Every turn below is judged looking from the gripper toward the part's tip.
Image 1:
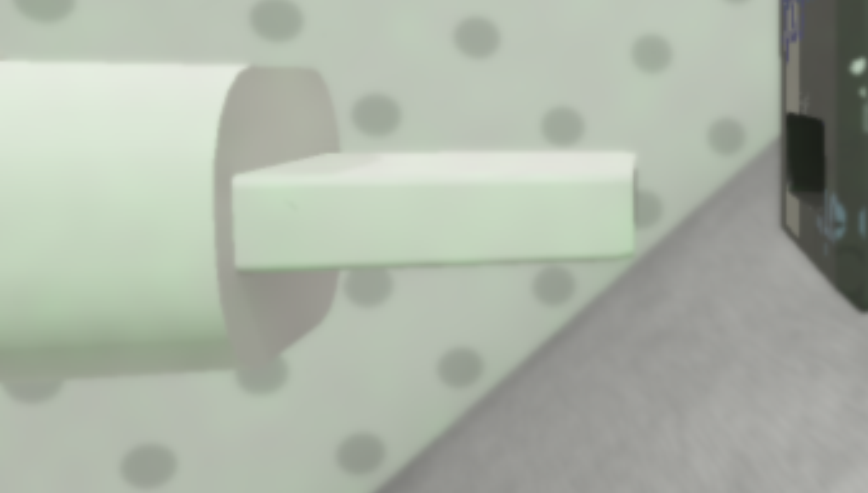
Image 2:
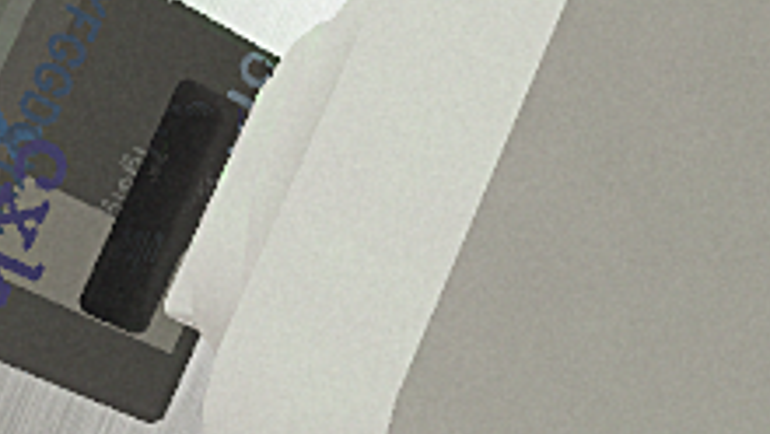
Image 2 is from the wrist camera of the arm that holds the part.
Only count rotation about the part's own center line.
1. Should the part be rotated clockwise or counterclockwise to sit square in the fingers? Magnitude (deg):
counterclockwise, 25.6°
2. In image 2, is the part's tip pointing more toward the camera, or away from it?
away
